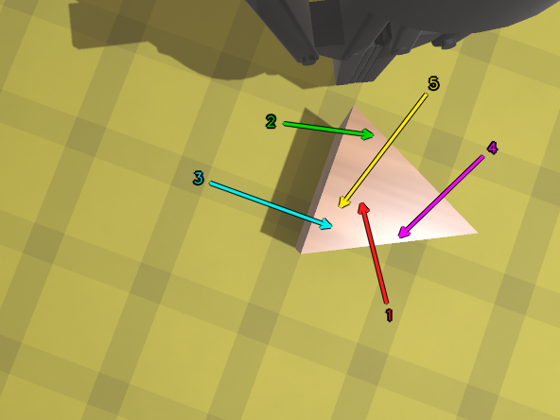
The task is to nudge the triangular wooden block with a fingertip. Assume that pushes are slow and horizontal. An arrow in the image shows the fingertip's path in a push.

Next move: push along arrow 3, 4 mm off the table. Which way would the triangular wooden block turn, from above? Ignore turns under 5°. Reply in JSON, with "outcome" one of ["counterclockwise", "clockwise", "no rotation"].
{"outcome": "counterclockwise"}
